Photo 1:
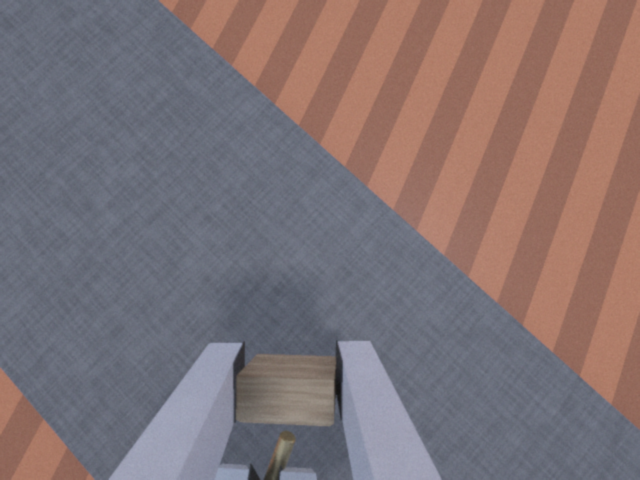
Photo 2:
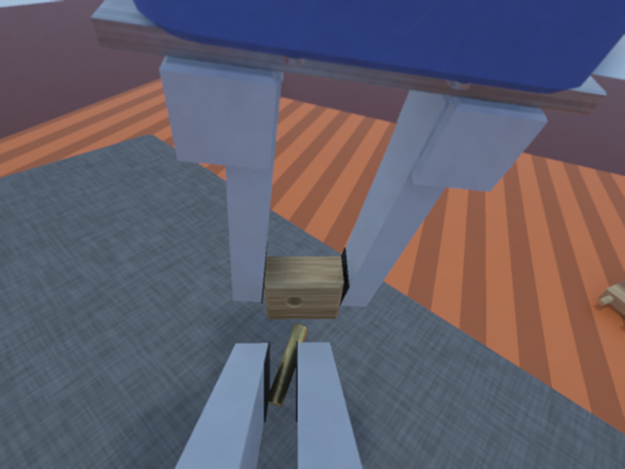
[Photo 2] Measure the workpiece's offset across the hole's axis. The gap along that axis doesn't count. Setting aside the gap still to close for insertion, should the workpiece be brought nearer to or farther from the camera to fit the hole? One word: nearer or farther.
nearer
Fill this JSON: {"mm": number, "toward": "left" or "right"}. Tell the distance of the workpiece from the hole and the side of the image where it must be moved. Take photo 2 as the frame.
{"mm": 3, "toward": "left"}
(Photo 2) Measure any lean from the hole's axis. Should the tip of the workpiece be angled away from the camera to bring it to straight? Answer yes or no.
yes
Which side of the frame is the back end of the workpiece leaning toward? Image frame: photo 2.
Left
